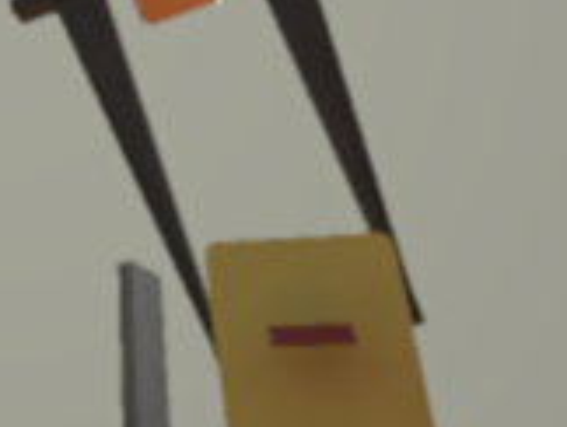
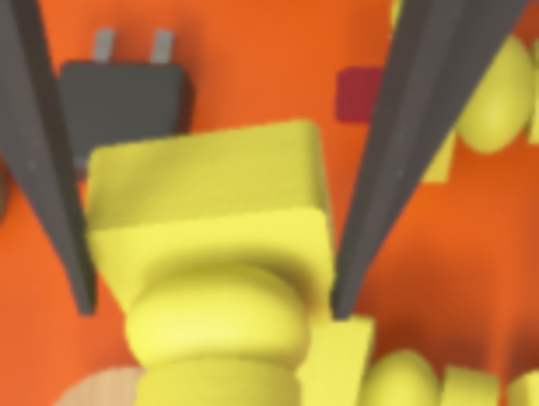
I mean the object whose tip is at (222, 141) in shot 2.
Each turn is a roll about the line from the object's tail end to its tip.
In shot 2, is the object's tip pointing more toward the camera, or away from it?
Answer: away
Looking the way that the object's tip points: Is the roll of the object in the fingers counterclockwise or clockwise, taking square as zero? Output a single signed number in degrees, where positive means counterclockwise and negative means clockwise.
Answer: 12
